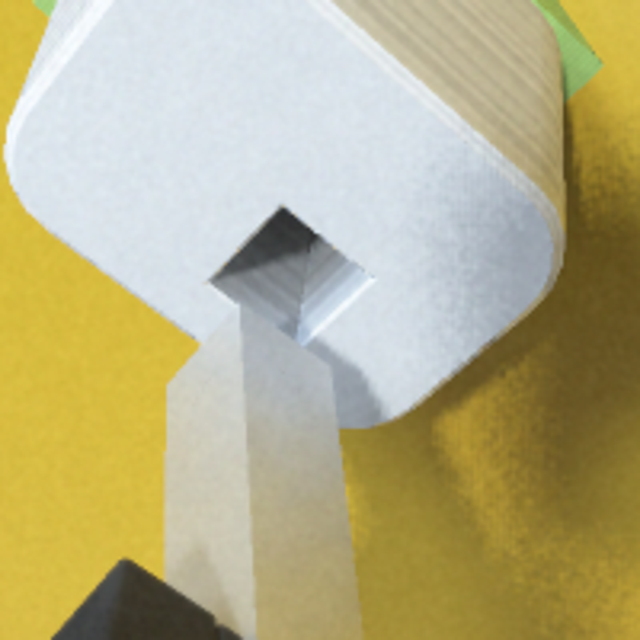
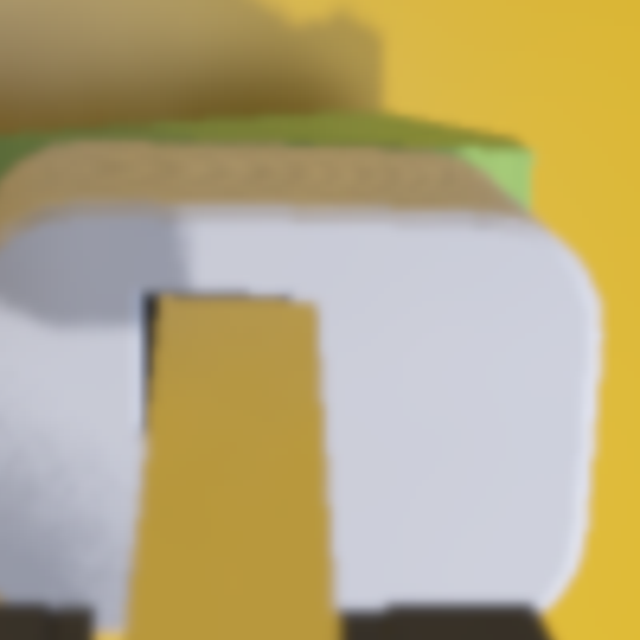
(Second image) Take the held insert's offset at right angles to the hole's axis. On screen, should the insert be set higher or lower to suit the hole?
lower

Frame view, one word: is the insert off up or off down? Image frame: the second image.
up

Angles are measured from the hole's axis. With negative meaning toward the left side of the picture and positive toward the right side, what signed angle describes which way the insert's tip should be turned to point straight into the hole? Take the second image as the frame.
-3°

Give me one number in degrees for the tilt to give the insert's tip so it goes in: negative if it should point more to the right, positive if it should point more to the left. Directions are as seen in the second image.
+3°

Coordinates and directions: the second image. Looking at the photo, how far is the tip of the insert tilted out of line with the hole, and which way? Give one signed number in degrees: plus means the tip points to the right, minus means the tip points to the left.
3°

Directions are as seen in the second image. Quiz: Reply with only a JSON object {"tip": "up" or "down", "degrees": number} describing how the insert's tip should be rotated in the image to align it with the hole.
{"tip": "down", "degrees": 9}

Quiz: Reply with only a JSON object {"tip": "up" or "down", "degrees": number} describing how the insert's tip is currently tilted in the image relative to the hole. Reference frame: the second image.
{"tip": "up", "degrees": 9}

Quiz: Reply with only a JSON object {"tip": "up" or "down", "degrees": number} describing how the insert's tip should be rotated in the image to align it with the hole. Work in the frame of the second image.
{"tip": "down", "degrees": 9}

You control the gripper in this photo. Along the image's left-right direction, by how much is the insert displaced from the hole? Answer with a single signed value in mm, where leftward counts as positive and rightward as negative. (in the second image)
-1.0 mm

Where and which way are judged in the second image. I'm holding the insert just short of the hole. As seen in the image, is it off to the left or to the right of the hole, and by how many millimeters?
To the right, 1.0 mm

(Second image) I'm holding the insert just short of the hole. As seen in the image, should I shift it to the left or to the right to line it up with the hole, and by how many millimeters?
To the left, 1.0 mm
